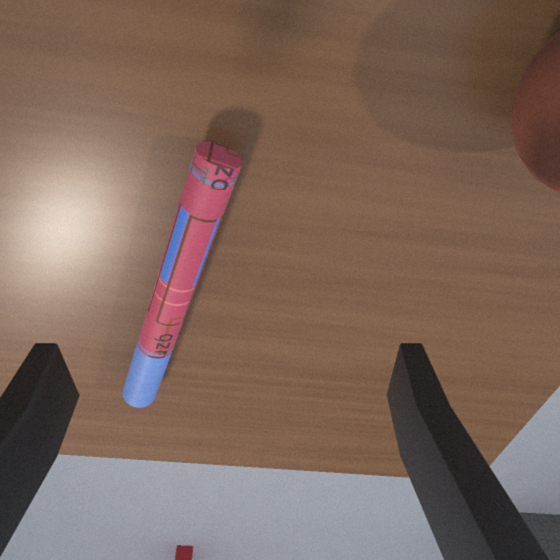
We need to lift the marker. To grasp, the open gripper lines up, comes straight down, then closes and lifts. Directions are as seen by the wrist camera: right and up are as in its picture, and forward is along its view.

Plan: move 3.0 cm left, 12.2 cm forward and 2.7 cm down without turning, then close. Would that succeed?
Yes.
